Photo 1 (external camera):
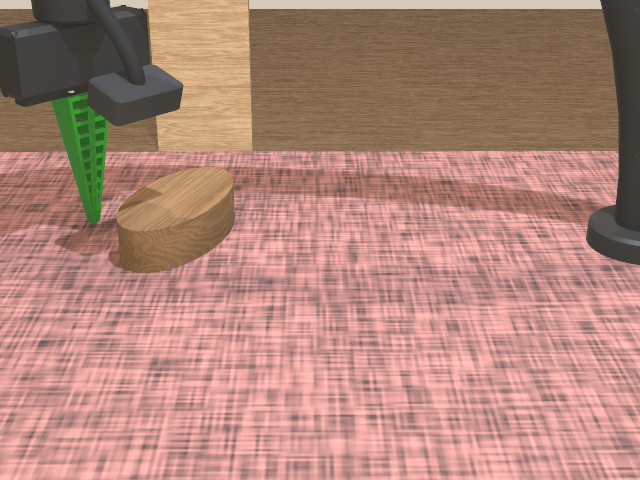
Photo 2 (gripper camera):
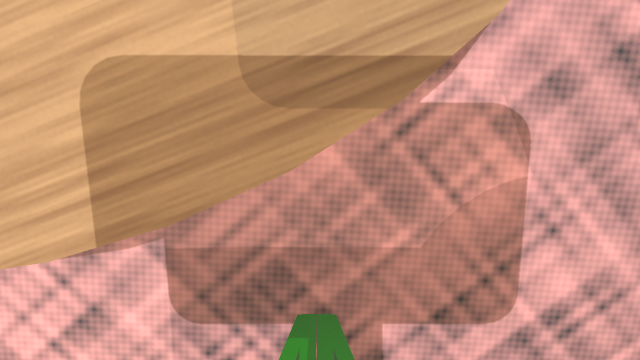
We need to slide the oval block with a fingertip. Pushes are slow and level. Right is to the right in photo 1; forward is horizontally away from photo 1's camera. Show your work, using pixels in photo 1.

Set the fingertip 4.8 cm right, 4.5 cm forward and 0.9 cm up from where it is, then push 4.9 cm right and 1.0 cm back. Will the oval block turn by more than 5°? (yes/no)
Center of mass: (178, 216)
Path: (154, 193) to (205, 197)
Looking along the push, its line passes 5.8 cm left of the center of mass.
Pushing on the left turns it clockwise.
Answer: yes
